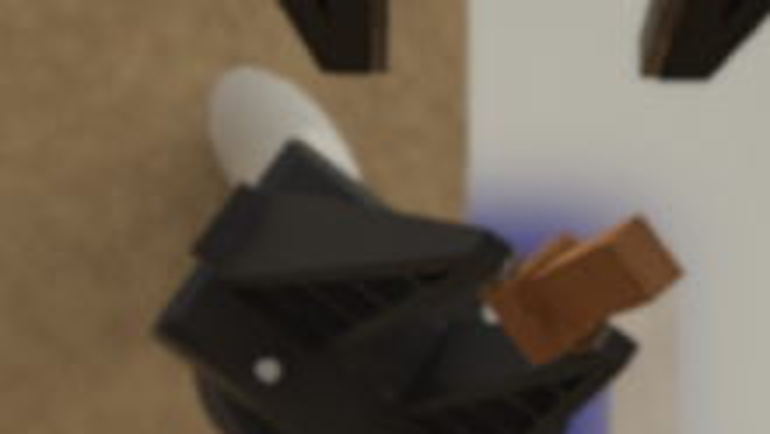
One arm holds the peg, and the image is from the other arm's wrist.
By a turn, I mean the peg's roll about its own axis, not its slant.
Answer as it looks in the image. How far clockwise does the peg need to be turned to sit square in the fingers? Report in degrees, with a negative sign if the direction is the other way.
-16
